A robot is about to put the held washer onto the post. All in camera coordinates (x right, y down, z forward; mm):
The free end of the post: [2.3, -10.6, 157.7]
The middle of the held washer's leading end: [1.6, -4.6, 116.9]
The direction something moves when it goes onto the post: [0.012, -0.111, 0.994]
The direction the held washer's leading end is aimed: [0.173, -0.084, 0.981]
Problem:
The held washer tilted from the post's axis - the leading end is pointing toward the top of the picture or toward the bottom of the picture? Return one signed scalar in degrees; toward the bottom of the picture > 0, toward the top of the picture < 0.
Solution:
+1

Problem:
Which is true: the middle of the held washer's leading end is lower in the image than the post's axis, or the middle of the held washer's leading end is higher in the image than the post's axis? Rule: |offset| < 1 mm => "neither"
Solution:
lower

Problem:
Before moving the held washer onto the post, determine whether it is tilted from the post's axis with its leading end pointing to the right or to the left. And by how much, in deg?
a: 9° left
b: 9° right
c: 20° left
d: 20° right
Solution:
b
